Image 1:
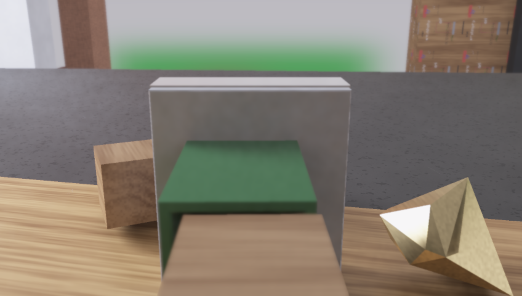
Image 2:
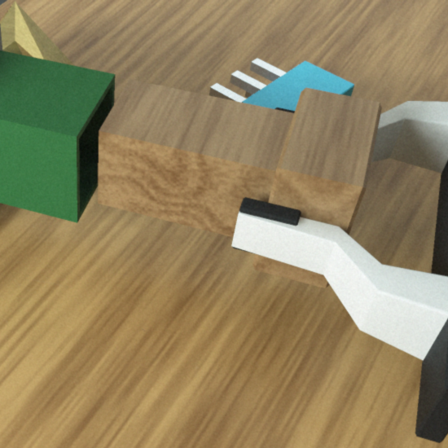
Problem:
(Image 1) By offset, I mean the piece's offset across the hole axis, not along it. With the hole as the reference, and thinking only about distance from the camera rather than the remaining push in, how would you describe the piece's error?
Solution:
Closer to the camera than the target

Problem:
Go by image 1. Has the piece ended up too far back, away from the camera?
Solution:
No

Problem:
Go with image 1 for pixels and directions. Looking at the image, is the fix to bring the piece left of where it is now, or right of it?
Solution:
The fix is to bring it left.

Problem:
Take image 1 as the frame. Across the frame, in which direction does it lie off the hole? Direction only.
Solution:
right

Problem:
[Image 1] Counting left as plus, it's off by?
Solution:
-3.0 mm
